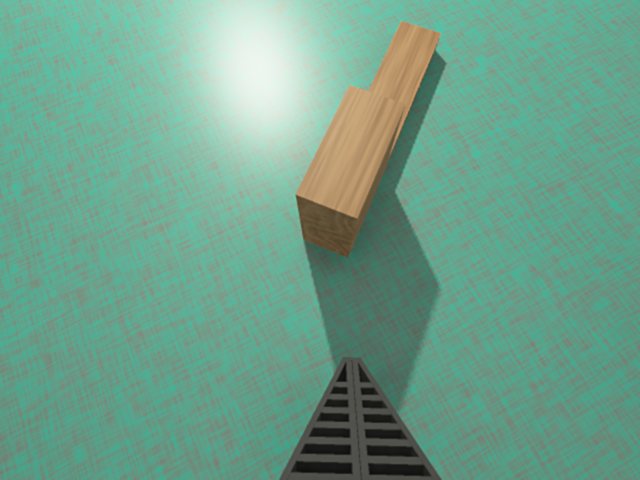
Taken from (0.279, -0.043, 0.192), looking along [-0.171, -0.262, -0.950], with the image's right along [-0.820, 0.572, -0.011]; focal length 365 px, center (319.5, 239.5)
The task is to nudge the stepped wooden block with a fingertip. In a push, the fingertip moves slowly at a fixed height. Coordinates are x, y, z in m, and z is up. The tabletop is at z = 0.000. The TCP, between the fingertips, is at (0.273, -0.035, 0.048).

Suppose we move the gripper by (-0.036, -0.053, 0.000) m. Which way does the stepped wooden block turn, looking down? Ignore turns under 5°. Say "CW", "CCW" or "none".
none

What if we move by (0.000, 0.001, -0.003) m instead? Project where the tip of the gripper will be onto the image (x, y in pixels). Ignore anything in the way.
(352, 368)

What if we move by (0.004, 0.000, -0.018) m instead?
(340, 372)

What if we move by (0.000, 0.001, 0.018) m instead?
(355, 370)

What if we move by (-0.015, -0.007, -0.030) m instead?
(363, 334)
